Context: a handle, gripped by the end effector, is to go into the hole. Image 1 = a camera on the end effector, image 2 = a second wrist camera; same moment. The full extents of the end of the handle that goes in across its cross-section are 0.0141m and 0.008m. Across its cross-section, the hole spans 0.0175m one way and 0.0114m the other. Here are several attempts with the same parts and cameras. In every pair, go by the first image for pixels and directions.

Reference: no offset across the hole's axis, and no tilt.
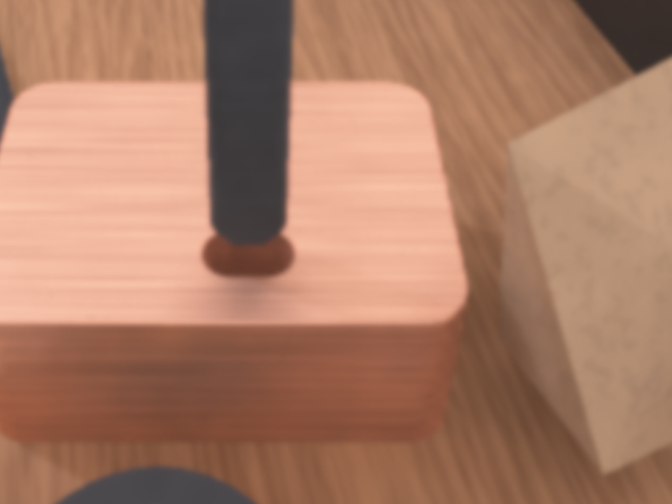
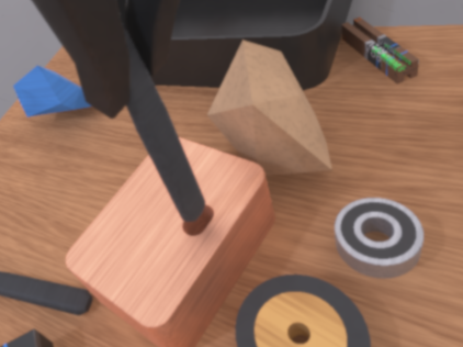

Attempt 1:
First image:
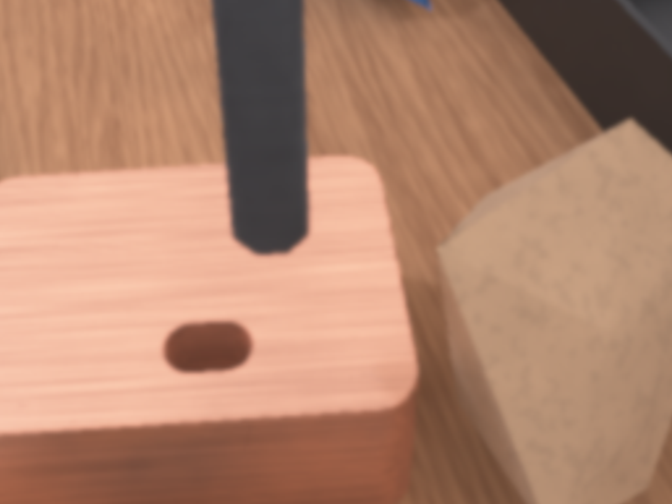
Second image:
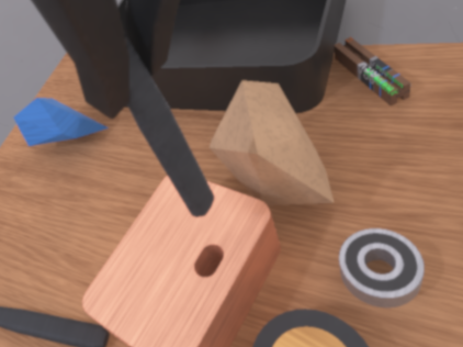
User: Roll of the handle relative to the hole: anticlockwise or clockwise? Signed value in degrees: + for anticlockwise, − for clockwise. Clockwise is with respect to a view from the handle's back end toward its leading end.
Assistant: -2

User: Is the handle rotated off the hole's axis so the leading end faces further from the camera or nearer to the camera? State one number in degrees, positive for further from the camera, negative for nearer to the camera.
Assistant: -2

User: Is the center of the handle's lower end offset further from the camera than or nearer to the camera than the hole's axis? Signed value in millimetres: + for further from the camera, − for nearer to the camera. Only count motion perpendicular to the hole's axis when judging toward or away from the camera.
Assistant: 2.0

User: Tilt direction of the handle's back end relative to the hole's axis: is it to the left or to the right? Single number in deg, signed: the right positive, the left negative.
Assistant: 0

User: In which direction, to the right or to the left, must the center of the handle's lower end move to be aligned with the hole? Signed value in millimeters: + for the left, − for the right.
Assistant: 13.4

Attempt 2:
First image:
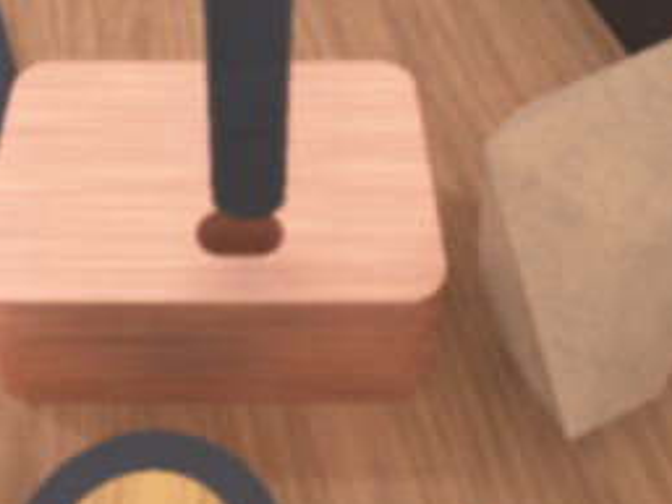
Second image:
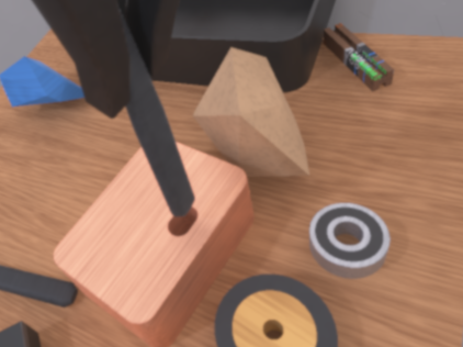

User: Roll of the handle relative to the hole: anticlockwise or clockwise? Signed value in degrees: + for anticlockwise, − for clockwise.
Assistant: 0

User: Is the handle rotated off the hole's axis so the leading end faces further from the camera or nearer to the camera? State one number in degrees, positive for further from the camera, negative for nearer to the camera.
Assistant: 0

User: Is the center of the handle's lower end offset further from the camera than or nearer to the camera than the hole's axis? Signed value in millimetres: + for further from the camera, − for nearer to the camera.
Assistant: -2.7

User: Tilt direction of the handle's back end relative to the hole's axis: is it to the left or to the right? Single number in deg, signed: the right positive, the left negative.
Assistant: 0

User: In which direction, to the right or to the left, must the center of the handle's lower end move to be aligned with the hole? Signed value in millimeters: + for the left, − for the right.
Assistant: 1.6

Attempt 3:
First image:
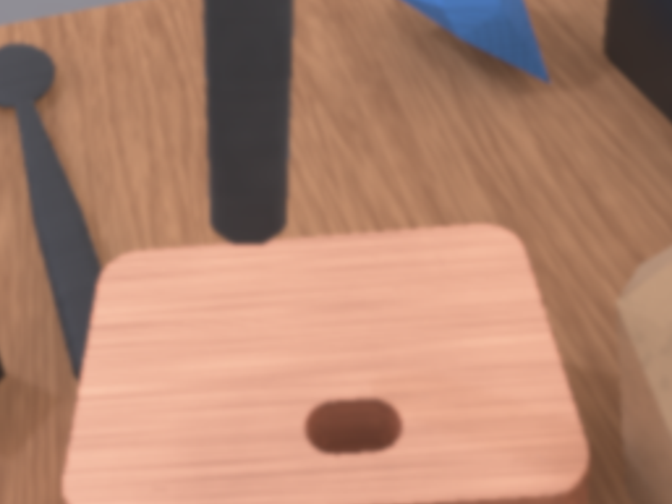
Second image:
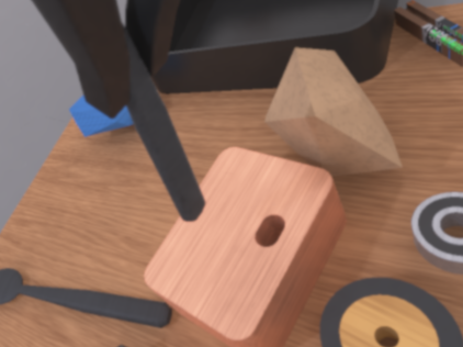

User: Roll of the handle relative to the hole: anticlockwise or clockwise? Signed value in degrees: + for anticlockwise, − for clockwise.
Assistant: 0

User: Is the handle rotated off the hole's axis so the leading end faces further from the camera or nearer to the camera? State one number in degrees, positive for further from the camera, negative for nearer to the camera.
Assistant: 6

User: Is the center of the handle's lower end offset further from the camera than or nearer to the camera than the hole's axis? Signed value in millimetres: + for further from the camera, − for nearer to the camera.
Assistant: 20.9

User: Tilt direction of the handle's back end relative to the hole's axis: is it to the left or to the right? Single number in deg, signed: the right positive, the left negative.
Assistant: 6

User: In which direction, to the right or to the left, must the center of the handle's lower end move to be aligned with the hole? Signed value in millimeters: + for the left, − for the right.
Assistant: -14.8

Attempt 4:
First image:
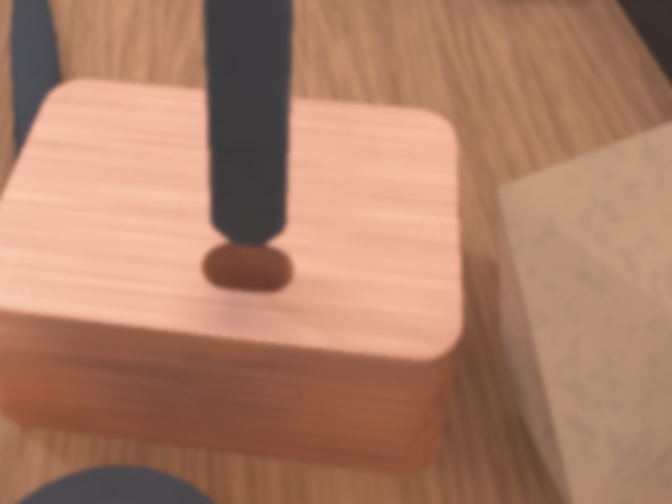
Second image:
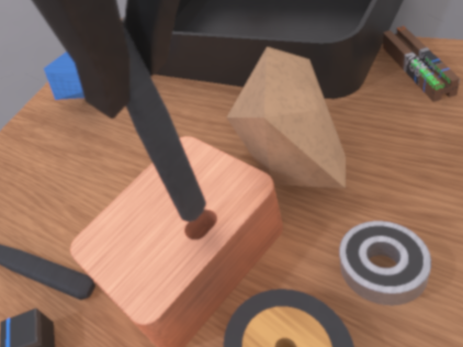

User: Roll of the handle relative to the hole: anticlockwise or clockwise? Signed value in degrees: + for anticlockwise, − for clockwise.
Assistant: 0

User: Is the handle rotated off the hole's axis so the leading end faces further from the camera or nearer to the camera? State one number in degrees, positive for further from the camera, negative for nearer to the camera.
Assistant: 0

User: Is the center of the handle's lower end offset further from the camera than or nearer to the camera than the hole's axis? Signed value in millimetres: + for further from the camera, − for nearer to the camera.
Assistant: 0.5

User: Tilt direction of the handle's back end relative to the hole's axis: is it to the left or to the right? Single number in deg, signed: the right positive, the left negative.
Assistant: 0

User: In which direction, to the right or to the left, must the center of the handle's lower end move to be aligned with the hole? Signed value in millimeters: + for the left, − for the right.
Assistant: 0.1
